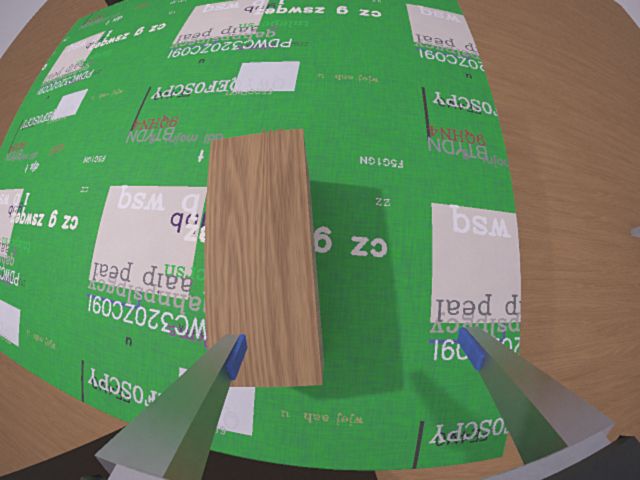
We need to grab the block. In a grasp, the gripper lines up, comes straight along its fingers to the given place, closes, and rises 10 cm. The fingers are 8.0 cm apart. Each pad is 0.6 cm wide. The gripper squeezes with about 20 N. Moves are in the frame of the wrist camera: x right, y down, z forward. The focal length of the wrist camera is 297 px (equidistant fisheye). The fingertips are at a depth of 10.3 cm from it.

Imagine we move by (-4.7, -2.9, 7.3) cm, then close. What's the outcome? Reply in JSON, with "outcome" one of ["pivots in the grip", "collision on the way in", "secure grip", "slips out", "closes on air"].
{"outcome": "secure grip"}

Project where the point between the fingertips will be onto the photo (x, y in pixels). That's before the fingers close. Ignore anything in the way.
(263, 252)
